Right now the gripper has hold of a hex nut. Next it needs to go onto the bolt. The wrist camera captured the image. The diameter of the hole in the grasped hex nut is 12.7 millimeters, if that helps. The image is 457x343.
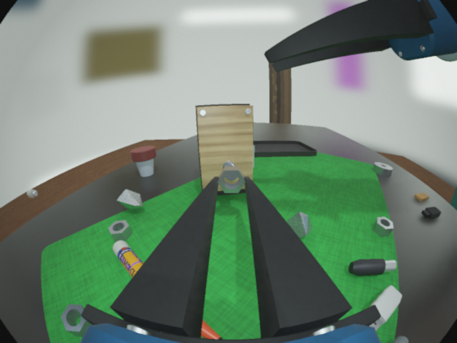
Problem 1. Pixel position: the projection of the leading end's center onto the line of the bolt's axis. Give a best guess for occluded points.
[232, 176]
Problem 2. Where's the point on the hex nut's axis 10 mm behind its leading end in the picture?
[231, 181]
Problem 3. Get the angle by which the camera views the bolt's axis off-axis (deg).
24
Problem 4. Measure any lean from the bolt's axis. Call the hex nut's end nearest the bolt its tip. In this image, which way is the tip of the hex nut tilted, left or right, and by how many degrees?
Right, 8 degrees
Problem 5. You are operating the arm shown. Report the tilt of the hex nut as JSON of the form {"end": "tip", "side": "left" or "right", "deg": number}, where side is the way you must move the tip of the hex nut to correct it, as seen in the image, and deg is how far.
{"end": "tip", "side": "left", "deg": 8}
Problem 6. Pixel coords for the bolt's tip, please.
[231, 174]
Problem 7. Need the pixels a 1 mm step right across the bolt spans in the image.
1.2
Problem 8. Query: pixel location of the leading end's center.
[231, 177]
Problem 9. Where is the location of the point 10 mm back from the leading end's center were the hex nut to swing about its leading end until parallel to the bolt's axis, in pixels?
[233, 181]
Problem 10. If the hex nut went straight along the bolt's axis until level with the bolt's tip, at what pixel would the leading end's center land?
[230, 174]
